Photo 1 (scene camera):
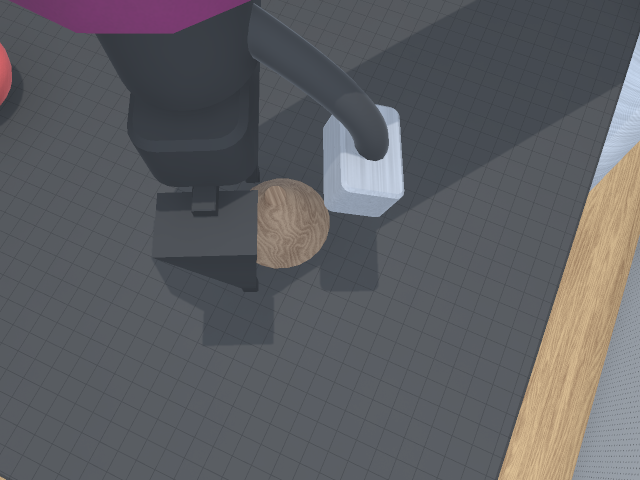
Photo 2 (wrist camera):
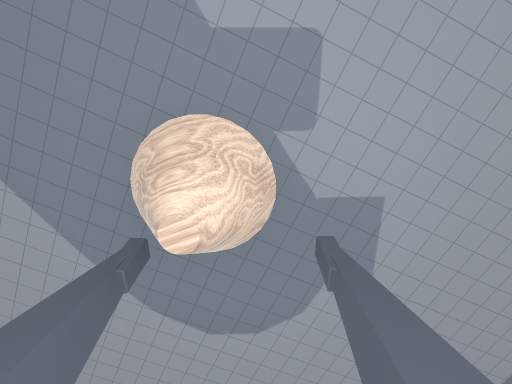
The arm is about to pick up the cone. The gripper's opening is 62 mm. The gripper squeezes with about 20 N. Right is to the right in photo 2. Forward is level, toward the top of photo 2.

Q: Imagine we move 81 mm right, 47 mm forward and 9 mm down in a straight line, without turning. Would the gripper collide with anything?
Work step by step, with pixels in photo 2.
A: Path of the gripper's tip: [232, 246] to [465, 114]
Height above the table: 21 mm to 12 mm
After 4 mm, a finger hits the cone at [155, 233].
Answer: Yes
